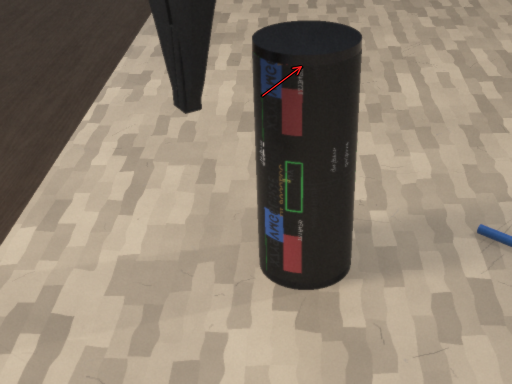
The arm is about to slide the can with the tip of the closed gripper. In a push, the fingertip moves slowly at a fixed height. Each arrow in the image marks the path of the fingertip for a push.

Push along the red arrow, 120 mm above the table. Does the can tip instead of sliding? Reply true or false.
true
